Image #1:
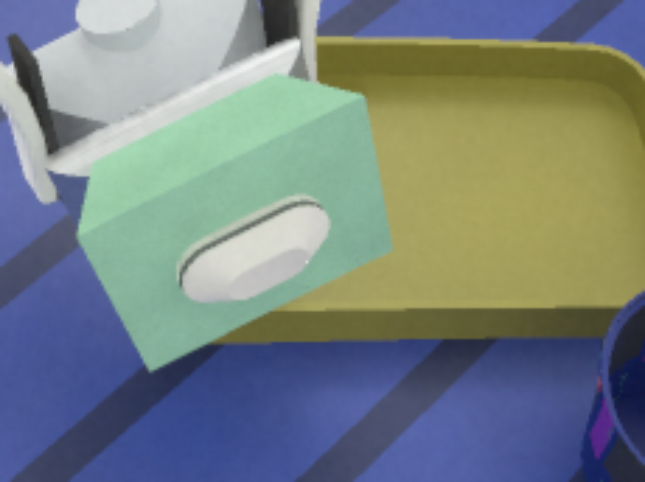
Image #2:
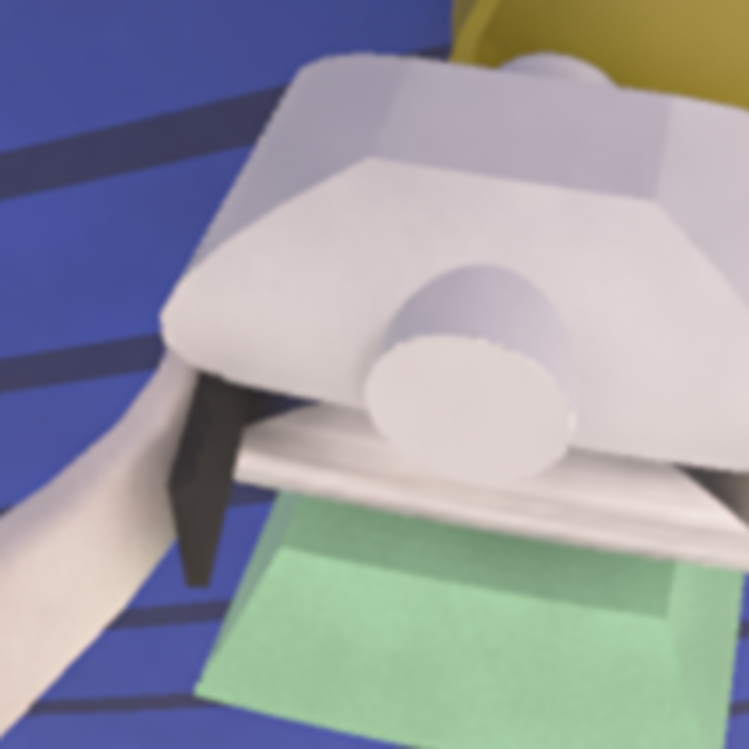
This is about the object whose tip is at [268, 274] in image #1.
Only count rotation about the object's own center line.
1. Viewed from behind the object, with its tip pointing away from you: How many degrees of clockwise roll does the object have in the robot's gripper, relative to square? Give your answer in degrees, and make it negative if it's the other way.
+12
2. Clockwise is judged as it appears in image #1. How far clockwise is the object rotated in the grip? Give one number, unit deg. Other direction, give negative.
-12
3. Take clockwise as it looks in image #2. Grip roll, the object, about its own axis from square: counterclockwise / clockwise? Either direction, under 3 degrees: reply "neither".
Clockwise
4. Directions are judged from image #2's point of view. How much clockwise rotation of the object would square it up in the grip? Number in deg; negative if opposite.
-12
